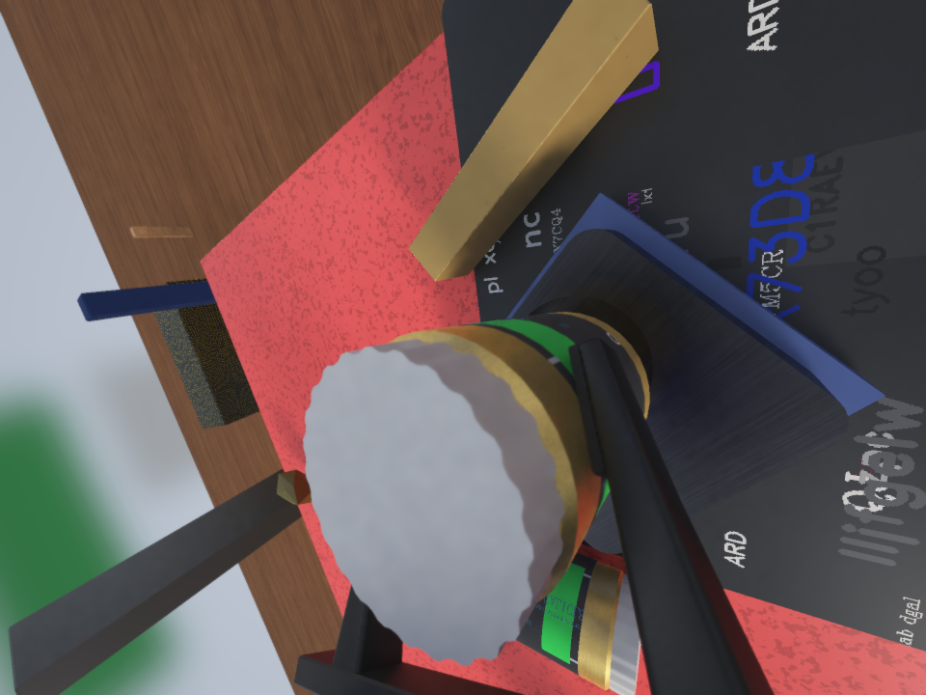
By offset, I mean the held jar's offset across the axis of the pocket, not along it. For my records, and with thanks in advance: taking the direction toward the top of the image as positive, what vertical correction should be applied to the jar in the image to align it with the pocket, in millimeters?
+2.4 mm
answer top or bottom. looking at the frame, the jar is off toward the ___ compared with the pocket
bottom
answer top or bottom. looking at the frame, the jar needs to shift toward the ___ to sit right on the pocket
top
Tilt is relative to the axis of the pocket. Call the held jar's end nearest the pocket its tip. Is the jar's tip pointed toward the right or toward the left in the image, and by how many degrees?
Toward the right, 4.6°
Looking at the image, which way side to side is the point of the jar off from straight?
Right
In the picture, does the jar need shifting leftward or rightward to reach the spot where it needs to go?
It needs shifting leftward.
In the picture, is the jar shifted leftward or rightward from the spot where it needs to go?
It's shifted rightward.
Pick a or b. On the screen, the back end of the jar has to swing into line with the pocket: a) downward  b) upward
a
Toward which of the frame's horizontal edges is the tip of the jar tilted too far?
Toward the bottom edge
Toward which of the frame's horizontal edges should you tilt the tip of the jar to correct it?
Toward the top edge
